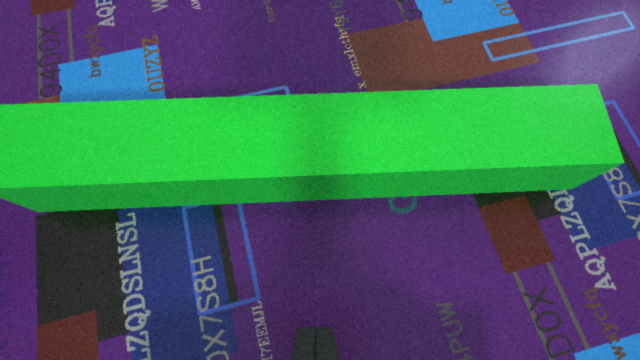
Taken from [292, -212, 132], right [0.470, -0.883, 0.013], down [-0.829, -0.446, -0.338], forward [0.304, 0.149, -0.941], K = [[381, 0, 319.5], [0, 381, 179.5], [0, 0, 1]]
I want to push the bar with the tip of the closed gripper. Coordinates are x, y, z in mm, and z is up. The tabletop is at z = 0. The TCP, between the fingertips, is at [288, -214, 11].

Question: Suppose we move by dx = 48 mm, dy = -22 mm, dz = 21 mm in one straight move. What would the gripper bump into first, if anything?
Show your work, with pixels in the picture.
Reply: Path of the gripper's tip: [315, 330] to [468, 207]
Height above the table: 11 mm to 32 mm
Nothing is in the way.
Answer: Nothing
